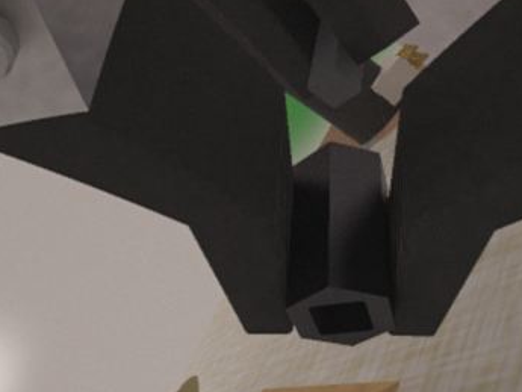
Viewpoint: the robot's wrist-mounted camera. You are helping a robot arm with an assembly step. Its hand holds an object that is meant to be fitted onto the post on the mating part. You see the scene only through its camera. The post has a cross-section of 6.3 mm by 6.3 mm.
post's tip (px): [333, 89]
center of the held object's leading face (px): [341, 174]
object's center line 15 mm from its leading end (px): [341, 257]
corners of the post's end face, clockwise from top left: [306, 88], [334, 69], [361, 91], [333, 108]
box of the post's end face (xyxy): [306, 69, 361, 108]
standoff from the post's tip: 22.2 mm
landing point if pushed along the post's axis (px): [352, 74]
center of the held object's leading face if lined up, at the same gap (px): [320, 188]

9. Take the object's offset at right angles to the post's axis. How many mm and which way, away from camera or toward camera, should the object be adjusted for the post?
3.8 mm away from the camera.

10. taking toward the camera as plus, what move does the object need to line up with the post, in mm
-3.8 mm

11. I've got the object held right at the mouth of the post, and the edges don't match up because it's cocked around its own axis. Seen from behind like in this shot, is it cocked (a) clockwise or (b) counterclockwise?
a

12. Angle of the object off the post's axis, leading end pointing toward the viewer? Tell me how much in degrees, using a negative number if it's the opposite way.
-4.7

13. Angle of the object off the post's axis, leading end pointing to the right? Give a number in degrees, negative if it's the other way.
-4.4
